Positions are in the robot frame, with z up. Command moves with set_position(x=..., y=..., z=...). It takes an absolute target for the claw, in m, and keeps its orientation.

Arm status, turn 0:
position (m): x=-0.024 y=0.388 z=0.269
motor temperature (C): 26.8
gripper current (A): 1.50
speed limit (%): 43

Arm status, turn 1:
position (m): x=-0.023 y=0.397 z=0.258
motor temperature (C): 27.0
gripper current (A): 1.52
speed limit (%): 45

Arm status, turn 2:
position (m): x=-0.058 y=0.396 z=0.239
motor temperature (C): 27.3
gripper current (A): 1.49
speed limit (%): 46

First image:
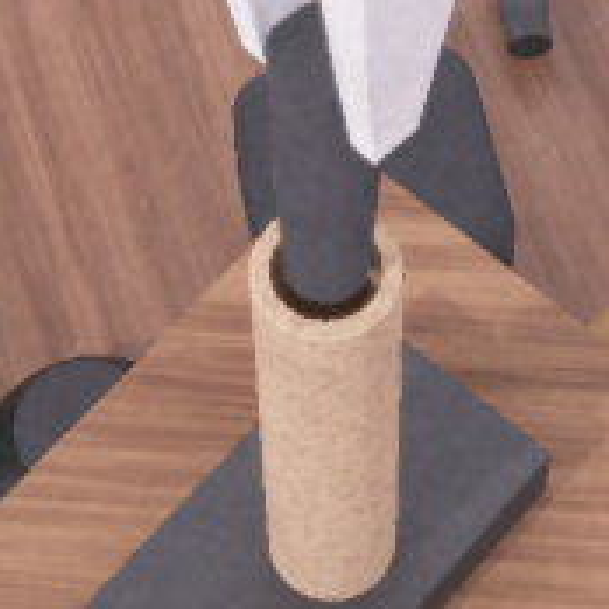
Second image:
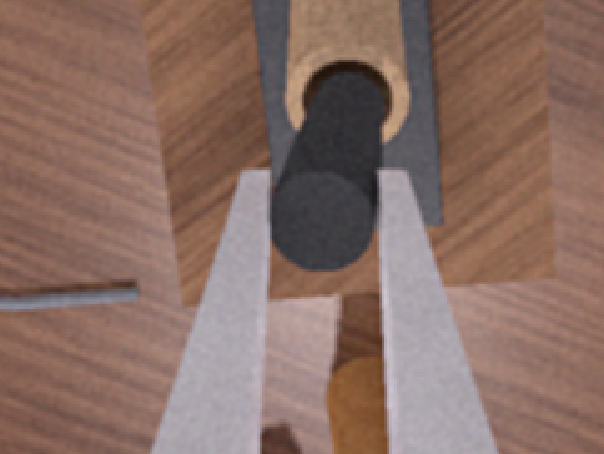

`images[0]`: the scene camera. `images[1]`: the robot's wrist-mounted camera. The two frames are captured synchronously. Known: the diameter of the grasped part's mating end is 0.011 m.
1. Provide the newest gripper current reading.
1.49 A
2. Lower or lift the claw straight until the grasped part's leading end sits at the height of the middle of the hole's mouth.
set_position(x=-0.058, y=0.396, z=0.238)
